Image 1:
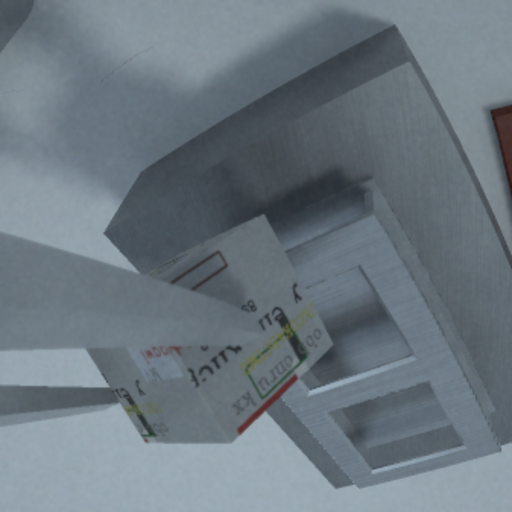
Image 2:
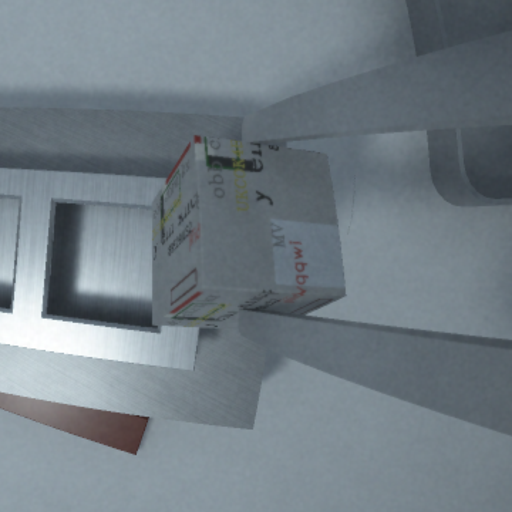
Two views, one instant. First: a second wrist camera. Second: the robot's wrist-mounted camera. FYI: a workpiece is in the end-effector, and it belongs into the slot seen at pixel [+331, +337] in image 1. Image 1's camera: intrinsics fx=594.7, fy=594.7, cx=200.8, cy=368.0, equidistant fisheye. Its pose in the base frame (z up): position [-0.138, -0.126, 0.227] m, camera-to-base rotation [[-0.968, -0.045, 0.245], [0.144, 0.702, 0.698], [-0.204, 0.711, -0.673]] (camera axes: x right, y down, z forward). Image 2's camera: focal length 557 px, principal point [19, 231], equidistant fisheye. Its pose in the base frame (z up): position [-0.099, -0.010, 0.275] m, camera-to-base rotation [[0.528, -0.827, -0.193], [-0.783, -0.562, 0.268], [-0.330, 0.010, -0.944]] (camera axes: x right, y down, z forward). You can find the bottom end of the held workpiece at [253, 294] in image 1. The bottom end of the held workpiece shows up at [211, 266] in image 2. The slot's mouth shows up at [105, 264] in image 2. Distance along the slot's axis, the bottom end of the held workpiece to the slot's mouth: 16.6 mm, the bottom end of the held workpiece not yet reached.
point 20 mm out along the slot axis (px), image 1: [328, 379]
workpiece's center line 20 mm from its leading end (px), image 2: [235, 246]
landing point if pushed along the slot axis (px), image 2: [211, 263]
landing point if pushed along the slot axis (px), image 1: [260, 261]
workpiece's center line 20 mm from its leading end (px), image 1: [208, 328]
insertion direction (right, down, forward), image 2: [0.33, -0.01, 0.94]
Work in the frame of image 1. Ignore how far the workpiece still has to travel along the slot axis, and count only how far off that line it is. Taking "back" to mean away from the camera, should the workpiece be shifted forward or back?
back
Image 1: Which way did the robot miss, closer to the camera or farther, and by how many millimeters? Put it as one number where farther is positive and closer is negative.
-27.6 mm
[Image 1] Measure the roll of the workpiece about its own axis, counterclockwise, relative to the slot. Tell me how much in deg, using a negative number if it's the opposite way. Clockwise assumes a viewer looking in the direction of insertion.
4
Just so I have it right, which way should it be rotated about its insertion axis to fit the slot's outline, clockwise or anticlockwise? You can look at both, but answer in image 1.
Clockwise
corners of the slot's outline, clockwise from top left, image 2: [54, 201], [169, 211], [157, 329], [44, 314]
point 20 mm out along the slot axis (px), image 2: [94, 269]
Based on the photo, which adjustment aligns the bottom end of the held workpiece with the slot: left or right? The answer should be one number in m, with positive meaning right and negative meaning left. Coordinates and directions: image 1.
0.0264
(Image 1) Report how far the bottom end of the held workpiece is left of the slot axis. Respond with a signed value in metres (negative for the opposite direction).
0.0264
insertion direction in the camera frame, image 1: [0.20, -0.71, 0.67]
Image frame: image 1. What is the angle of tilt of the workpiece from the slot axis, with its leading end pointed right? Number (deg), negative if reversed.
30
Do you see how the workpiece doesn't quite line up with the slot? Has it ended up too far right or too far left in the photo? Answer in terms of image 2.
It's ended up too far right.
